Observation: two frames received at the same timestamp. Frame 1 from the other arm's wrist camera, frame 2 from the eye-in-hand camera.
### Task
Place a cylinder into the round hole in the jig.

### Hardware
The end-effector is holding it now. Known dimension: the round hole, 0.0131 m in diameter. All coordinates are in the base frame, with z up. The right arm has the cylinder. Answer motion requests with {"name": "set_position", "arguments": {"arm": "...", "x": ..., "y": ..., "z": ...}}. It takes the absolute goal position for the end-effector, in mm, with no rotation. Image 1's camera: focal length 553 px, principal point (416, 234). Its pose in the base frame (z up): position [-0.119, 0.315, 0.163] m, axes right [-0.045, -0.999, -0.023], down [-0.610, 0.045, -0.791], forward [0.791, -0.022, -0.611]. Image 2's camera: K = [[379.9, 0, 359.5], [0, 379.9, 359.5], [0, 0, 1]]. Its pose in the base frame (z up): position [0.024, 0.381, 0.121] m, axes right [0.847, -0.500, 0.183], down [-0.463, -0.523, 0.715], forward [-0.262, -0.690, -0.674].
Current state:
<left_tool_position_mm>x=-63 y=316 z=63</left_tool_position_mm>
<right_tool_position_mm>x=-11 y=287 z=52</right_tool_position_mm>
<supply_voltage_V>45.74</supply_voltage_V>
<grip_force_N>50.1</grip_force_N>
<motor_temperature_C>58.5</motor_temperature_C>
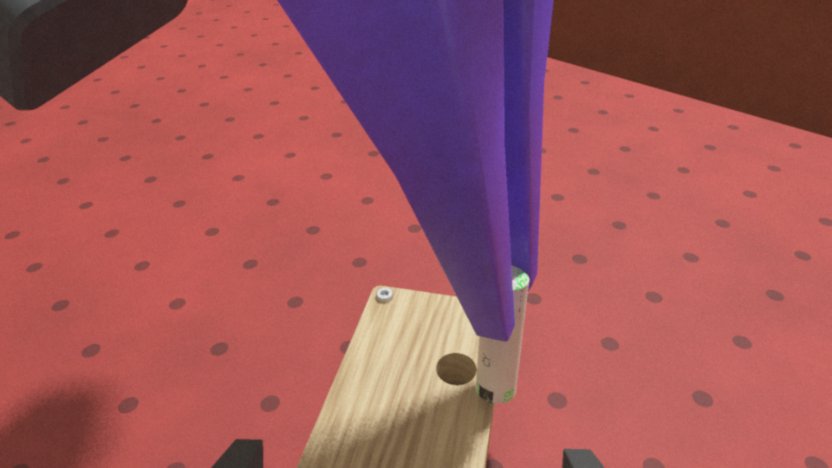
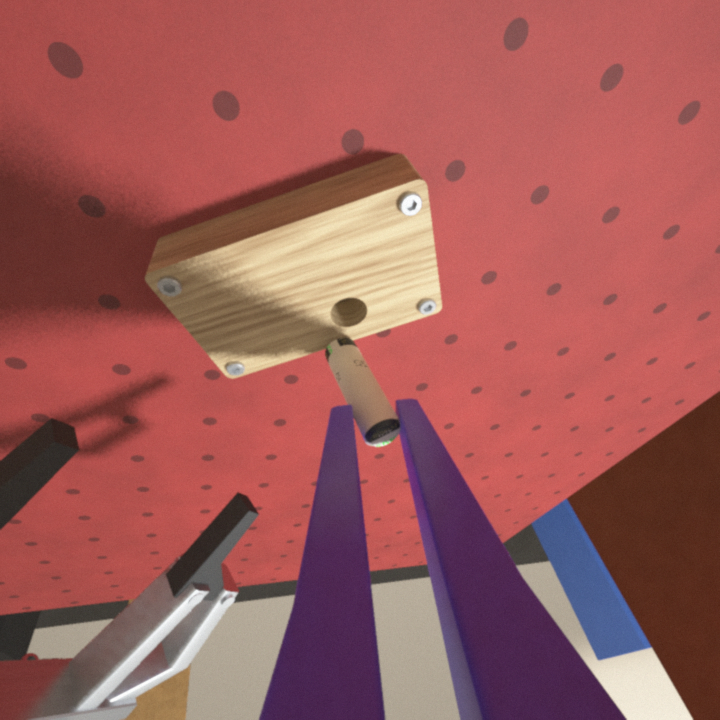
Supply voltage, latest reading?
45.74 V
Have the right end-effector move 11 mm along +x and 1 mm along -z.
{"name": "set_position", "arguments": {"arm": "right", "x": 0, "y": 287, "z": 51}}
